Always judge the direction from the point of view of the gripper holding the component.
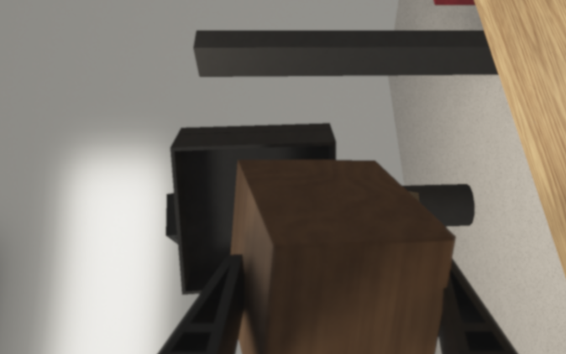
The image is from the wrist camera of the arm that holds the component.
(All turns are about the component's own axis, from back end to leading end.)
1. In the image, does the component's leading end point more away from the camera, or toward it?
Away

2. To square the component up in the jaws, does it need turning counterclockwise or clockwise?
Counterclockwise

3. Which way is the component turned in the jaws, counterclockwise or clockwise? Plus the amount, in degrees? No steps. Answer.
Clockwise, 7°
